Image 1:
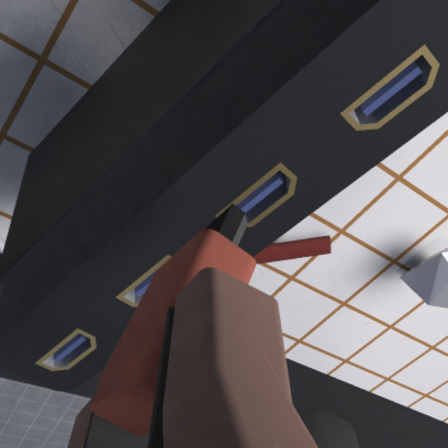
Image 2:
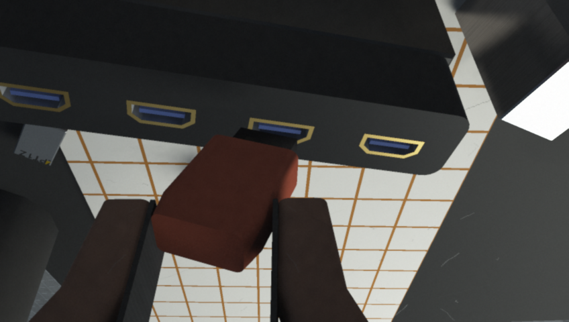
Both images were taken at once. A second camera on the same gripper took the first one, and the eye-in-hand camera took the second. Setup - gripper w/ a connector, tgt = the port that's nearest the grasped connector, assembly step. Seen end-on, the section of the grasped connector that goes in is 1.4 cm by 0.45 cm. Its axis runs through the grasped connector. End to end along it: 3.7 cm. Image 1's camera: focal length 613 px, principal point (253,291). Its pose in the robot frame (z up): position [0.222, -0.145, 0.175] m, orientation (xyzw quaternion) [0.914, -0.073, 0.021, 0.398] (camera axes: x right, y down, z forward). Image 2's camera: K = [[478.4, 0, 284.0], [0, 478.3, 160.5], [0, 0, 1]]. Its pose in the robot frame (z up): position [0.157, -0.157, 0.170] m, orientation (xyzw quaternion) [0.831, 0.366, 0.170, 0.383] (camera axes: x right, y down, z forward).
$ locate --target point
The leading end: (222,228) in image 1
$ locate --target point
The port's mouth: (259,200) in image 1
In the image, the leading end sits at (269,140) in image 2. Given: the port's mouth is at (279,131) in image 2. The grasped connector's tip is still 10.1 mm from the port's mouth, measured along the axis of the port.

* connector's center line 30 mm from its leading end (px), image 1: (154,372)
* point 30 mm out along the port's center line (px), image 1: (279,320)
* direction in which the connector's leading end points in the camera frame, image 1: [0.31, -0.76, 0.57]
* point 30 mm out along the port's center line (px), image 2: (279,230)
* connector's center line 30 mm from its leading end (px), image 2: (213,220)
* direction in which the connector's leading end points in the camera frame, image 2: [0.32, -0.53, 0.79]
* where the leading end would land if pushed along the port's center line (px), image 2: (269,110)
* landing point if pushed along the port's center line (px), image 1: (219,192)

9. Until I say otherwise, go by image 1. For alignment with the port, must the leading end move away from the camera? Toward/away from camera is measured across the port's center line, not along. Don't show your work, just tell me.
yes

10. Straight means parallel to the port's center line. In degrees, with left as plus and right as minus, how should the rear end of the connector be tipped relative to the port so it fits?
-23.8°

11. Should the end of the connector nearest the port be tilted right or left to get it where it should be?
left

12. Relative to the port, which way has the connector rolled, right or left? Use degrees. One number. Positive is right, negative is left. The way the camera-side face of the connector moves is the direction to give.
-11.8

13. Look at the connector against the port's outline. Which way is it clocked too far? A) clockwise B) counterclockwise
B

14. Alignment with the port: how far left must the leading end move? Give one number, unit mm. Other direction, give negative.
-7.3

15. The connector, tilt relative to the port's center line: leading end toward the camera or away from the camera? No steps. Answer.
toward

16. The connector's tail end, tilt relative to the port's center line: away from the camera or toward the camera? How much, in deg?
away, 4.6°
